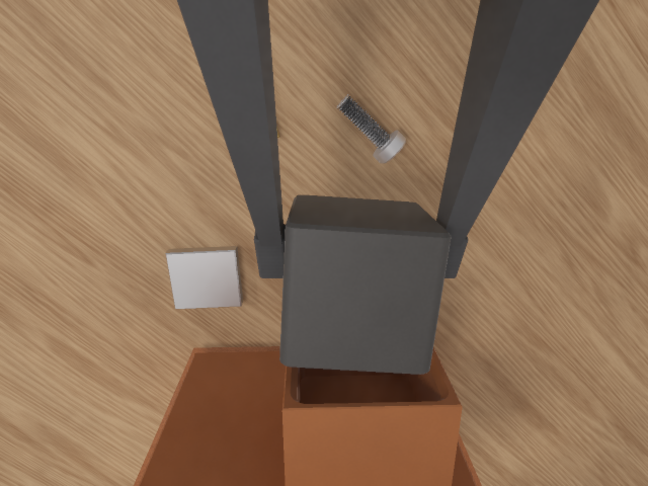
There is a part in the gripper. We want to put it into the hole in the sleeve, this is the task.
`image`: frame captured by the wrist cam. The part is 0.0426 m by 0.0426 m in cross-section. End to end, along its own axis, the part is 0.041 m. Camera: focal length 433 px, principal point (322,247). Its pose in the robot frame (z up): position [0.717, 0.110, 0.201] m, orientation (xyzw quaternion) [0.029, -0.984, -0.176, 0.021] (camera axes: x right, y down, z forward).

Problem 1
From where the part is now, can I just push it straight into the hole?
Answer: No. Swing the part's rear end 4 deg left and 4 deg to the near side, pivoting on its leading end. Shift the part 0.4 cm right and 0.3 cm to the far side. Then push it straight in.

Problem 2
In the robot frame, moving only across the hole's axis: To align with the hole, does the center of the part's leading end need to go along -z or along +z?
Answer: -z

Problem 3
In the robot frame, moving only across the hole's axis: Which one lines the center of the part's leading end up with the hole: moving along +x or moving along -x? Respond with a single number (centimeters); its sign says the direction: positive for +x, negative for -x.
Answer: -0.5

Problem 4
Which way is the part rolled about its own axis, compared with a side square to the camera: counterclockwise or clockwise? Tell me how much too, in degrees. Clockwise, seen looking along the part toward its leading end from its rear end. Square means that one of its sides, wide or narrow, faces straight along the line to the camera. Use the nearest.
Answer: Counterclockwise, 6 deg

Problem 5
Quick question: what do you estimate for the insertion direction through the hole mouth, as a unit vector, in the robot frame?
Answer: [-0.06, 1.00, 0.00]

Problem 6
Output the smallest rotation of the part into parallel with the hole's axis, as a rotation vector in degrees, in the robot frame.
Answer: [-3, 0, 4]
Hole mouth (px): (362,355)
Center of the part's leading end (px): (350,335)
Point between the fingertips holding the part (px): (357,269)
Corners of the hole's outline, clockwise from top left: (299,323), (411,321), (444,396), (296,399)
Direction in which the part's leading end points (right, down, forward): [-0.07, 0.95, 0.29]
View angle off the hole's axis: 56 deg
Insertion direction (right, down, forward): [0.00, 0.94, 0.35]
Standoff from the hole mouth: 1.0 cm
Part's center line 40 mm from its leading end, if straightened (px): (353,216)
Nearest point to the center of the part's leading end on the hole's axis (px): (363,330)
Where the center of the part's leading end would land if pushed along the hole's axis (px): (349,360)
